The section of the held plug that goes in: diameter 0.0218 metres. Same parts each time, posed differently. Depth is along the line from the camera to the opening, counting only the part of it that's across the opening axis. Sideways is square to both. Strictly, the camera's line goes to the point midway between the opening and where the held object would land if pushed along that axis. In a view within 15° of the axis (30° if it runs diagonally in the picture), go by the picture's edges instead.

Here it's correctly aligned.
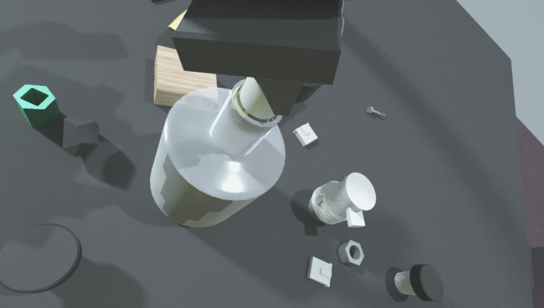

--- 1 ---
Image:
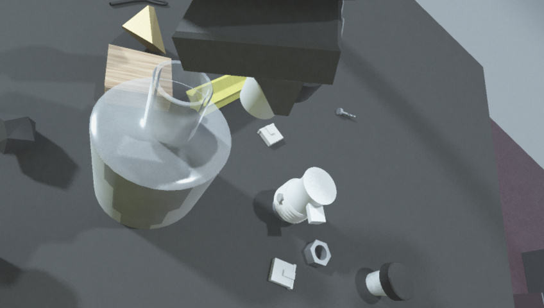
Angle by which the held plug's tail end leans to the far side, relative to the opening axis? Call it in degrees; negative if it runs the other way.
-4
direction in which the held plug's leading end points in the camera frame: [-0.46, 0.42, 0.78]
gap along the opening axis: 8.3 mm

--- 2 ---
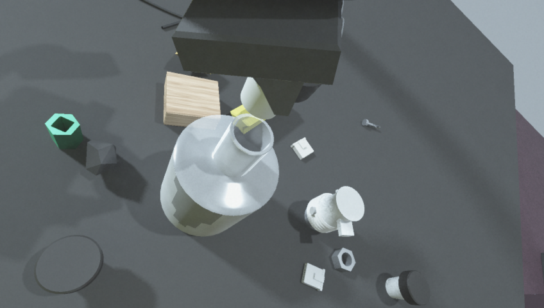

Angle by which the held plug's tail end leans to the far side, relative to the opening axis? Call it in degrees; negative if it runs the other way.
0
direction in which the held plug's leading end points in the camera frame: [-0.44, 0.42, 0.79]
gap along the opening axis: 25.5 mm

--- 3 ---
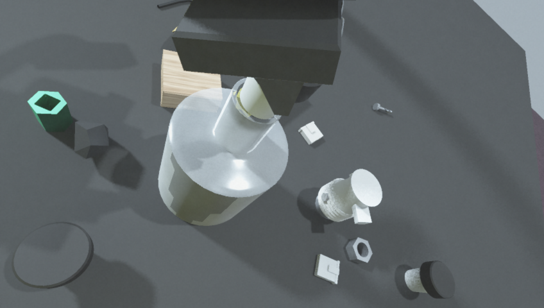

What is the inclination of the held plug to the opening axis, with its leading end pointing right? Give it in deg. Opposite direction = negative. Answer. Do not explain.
-2

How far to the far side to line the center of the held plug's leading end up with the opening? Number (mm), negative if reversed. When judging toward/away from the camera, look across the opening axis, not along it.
2.5
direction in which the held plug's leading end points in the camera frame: [-0.46, 0.42, 0.78]
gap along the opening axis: 1.9 mm

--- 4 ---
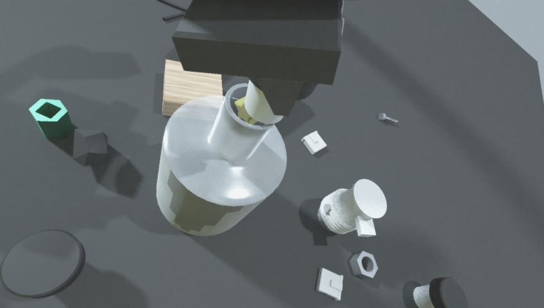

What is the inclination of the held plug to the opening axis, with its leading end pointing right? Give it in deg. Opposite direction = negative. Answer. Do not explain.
6

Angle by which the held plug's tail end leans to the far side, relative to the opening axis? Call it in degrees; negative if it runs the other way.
1
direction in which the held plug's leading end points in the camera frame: [-0.31, 0.52, 0.79]
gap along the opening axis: 1.5 mm

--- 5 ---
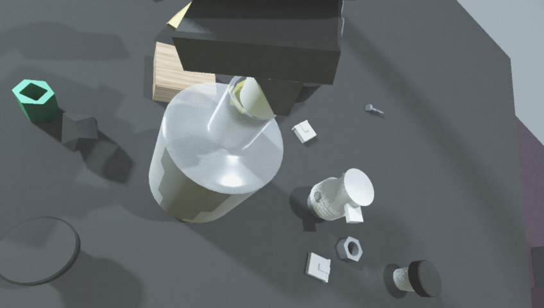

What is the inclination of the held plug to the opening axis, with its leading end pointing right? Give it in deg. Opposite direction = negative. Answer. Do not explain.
0

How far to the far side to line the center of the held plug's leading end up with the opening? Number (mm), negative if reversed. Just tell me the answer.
2.2

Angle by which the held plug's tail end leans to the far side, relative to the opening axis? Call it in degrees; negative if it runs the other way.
0
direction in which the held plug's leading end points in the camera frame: [-0.46, 0.42, 0.78]
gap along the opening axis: 0.1 mm
